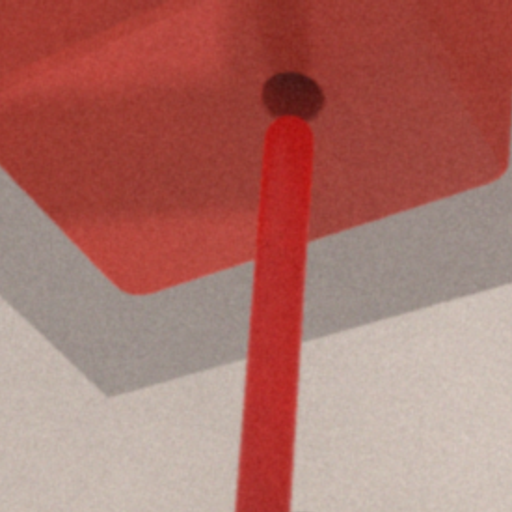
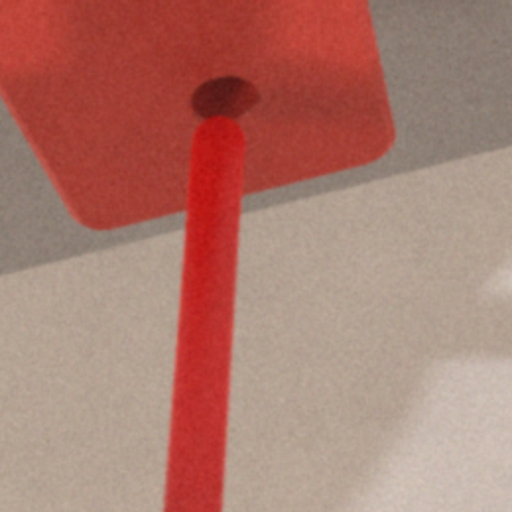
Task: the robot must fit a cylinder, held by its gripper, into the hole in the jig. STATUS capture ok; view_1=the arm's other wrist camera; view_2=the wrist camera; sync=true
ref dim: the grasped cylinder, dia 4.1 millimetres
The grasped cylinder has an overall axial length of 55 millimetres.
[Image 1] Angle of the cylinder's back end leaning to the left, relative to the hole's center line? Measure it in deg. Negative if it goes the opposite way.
-5.1

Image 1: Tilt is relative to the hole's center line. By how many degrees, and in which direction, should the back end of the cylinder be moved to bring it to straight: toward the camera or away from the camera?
8.5°, toward the camera

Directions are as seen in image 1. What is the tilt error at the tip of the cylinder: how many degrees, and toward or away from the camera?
8.5° toward the camera

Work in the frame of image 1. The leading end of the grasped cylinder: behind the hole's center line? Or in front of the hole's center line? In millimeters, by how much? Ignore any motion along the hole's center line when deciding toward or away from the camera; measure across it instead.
behind, 1 mm
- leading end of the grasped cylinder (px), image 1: (290, 121)
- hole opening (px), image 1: (292, 98)
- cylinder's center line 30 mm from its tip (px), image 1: (266, 452)
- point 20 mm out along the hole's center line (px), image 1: (258, 281)
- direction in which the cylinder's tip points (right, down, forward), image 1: [0.07, -0.90, 0.43]
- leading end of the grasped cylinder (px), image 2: (219, 122)
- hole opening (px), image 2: (224, 101)
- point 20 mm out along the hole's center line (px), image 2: (256, 317)
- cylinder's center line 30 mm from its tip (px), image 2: (195, 473)
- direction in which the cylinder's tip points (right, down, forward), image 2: [0.07, -0.90, 0.43]
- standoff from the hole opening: 2 mm
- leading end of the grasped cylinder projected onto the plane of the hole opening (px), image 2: (216, 101)
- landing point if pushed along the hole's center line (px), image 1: (293, 104)
